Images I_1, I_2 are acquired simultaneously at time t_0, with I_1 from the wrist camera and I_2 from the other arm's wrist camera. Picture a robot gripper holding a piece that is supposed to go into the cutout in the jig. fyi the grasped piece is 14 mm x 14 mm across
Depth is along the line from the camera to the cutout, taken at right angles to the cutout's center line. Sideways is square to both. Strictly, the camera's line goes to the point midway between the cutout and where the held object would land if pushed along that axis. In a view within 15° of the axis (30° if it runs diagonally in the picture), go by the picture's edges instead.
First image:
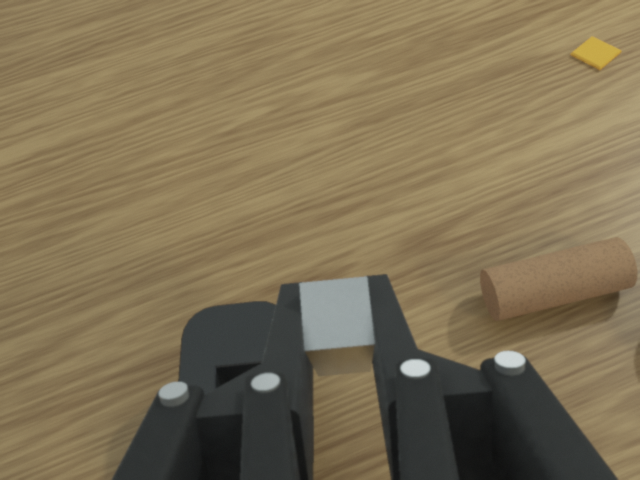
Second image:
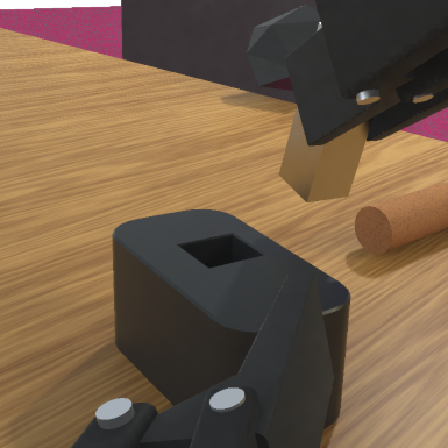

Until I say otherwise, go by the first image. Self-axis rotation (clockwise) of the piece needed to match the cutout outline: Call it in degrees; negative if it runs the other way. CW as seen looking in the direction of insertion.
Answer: 0

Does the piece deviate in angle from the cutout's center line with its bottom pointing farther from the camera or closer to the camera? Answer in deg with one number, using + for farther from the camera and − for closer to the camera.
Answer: 15

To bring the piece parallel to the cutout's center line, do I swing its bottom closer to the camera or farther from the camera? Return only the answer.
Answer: closer

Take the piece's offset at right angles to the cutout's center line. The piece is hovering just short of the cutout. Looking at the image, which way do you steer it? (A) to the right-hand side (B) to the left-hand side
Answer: B
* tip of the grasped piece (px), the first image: [341, 348]
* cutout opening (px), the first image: [240, 389]
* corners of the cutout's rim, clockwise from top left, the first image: [215, 367], [266, 361], [266, 412], [213, 417]
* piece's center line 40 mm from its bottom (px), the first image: [337, 317]
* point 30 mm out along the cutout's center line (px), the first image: [212, 346]
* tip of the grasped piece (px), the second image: [313, 185]
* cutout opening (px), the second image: [221, 249]
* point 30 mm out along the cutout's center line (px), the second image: [224, 133]
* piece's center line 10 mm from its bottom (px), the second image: [322, 154]
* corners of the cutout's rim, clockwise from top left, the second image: [178, 244], [232, 233], [264, 254], [209, 267]
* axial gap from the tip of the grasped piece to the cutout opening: 10.8 mm
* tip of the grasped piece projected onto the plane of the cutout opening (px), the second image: [311, 222]
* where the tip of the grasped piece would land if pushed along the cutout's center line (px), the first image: [345, 363]
